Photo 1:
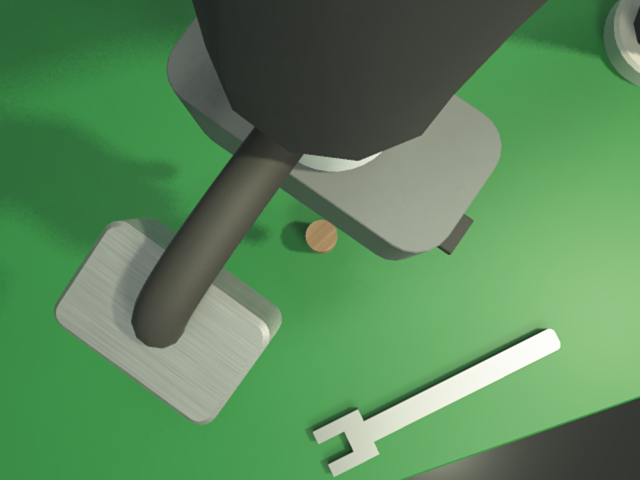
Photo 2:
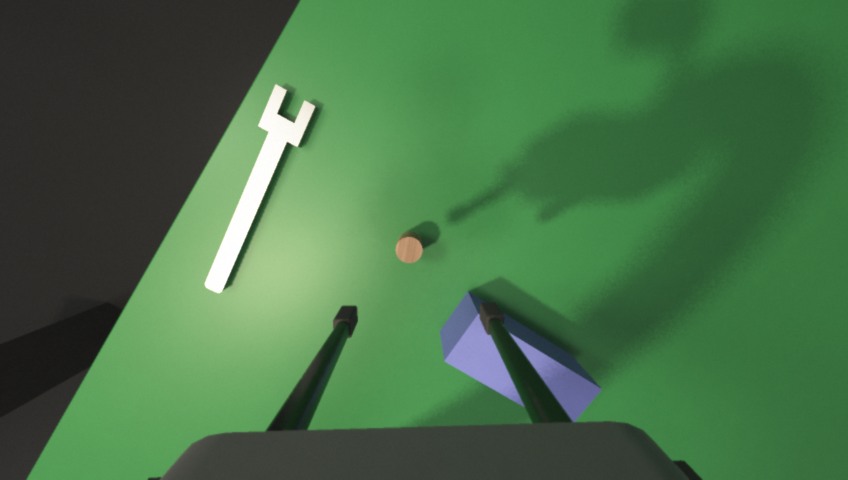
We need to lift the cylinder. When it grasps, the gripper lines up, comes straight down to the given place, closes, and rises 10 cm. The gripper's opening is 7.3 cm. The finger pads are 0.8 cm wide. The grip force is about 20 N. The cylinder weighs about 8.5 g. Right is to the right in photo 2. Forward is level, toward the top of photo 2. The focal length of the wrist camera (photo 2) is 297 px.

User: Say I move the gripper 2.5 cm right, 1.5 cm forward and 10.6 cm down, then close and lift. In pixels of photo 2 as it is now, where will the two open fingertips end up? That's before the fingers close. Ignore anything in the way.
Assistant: [406, 248] and [483, 247]

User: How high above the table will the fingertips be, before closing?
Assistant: 2.0 cm

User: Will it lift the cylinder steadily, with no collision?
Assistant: No

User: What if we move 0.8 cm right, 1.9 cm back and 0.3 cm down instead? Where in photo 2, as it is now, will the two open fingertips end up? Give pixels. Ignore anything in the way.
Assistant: [372, 339] and [489, 337]

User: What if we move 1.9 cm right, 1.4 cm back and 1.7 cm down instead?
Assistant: [392, 321] and [501, 319]

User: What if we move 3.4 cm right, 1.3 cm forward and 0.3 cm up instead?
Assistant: [413, 295] and [538, 293]

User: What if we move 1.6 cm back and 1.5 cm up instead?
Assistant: [353, 353] and [484, 350]
